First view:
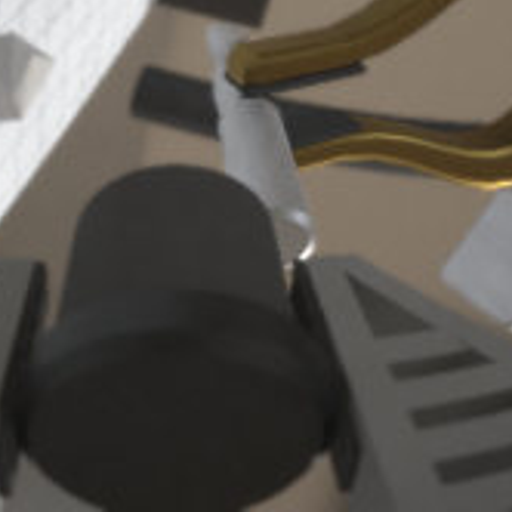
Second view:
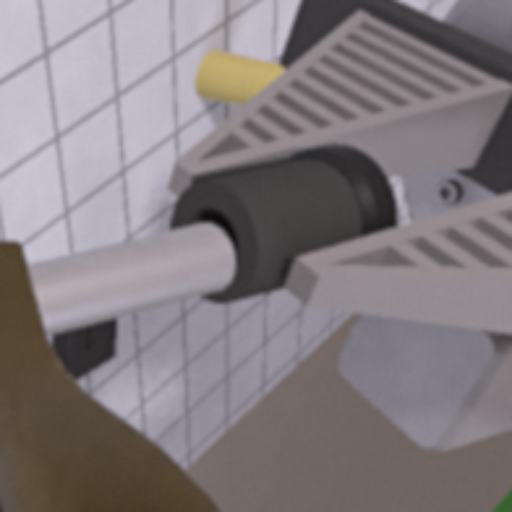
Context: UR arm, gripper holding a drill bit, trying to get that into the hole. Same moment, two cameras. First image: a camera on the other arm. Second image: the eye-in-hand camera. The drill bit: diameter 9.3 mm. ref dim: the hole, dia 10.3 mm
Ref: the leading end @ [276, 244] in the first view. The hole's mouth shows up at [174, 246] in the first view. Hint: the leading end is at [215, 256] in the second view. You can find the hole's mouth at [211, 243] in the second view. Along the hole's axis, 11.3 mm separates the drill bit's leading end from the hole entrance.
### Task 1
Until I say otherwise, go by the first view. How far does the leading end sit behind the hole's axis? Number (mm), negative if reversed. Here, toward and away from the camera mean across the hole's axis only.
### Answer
9.5
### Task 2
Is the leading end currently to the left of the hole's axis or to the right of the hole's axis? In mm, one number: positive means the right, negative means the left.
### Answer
10.2
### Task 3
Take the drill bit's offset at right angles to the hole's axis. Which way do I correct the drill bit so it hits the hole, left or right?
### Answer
left
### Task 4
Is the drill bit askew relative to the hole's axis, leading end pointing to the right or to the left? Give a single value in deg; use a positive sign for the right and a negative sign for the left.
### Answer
0
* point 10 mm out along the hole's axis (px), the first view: [174, 193]
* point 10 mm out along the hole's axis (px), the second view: [156, 256]
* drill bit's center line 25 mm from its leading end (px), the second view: [52, 296]
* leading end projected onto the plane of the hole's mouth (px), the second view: [282, 239]
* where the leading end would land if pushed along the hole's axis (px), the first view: [289, 305]
